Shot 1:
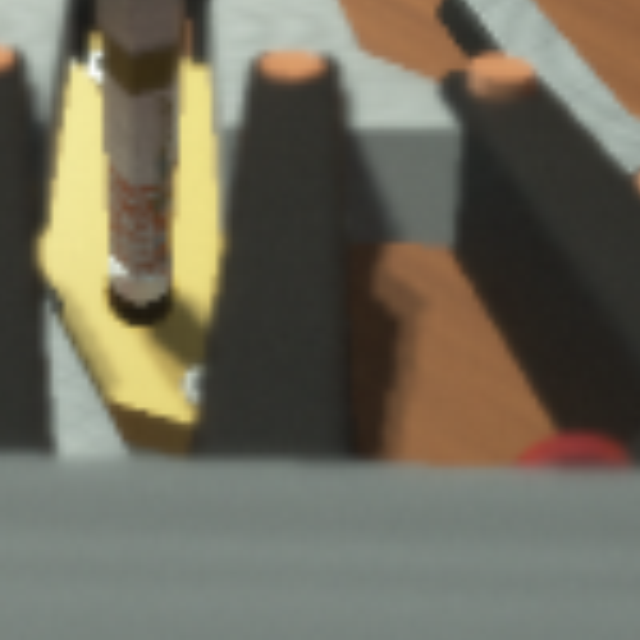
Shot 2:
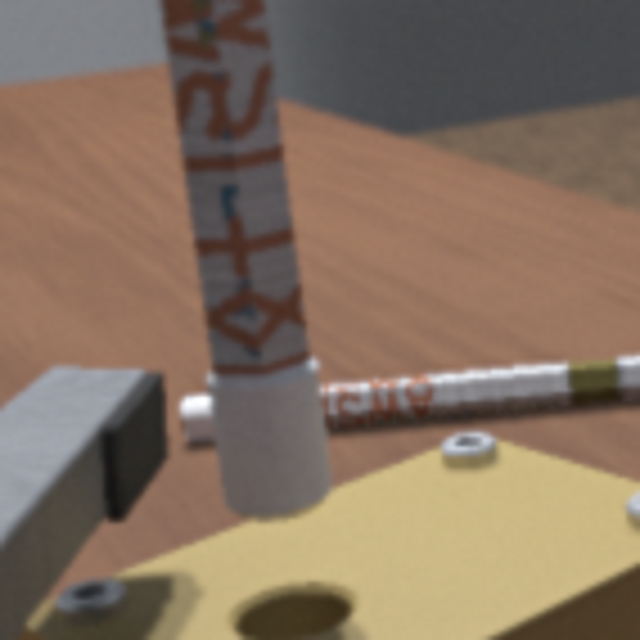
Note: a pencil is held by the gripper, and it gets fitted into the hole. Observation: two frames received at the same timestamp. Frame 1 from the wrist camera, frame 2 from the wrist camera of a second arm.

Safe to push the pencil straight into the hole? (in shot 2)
Yes. It's lined up and straight, so push it straight in.
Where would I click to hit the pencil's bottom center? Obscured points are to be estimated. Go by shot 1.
(141, 273)
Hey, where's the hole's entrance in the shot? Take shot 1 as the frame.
(141, 292)
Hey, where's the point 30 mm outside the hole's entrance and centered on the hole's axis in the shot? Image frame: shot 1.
(141, 234)
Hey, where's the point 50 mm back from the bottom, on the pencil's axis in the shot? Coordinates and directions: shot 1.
(141, 161)
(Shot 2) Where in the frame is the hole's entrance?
(293, 611)
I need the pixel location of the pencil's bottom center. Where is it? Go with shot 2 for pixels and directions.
(280, 504)
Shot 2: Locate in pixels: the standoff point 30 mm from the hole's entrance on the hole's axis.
(249, 287)
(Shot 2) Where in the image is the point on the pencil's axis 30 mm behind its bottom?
(234, 170)
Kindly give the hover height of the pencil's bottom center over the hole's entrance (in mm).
10.1 mm
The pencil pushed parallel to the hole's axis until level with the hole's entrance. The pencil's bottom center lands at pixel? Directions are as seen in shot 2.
(294, 610)
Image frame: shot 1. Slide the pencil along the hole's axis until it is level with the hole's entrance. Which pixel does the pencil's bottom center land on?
(141, 291)
